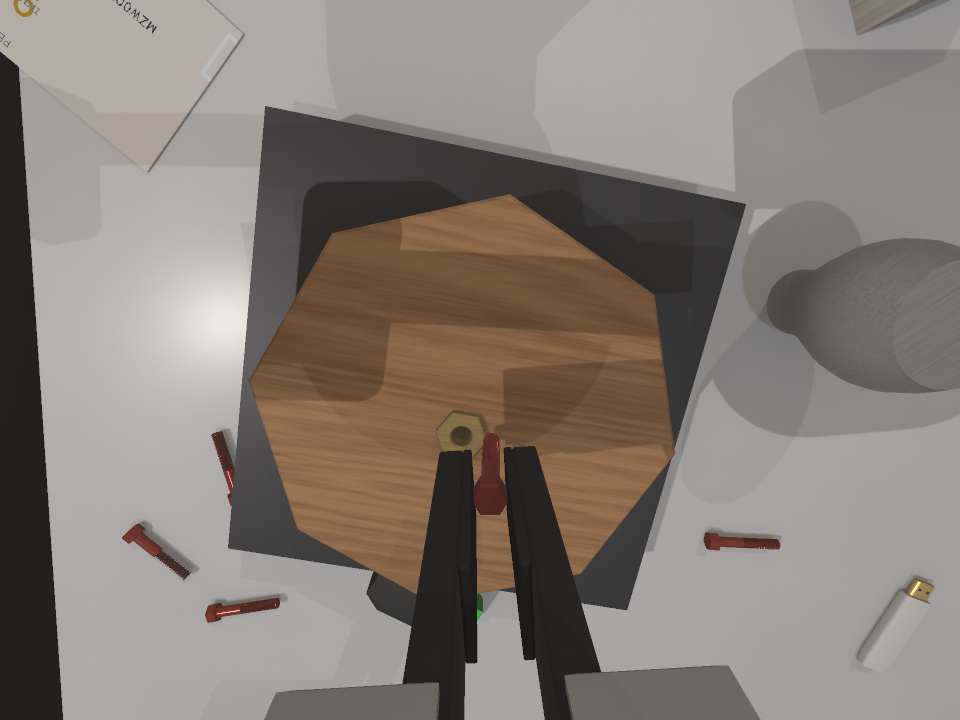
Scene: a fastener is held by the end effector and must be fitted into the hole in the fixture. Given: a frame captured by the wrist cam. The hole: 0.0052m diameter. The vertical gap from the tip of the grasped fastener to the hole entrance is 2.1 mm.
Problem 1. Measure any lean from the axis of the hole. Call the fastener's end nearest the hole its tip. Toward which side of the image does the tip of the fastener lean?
Right
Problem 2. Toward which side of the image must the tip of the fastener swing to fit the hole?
Left
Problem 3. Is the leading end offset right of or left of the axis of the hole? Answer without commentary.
Right
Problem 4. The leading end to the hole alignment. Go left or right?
Left
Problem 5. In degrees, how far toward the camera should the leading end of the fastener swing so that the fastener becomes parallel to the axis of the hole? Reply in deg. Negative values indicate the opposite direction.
-1
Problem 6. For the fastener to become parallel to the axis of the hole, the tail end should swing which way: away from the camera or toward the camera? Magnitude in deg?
Toward, 1 degree
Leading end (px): (491, 440)
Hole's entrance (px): (461, 437)
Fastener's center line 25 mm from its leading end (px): (490, 493)
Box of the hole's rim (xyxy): [451, 427, 472, 447]
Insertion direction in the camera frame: [-0.01, -0.22, 0.98]
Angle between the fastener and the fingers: 3 degrees
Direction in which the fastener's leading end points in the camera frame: [0.03, -0.23, 0.97]
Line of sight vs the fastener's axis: 23 degrees
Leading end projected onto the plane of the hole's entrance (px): (491, 437)
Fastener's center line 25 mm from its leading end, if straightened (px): (496, 490)
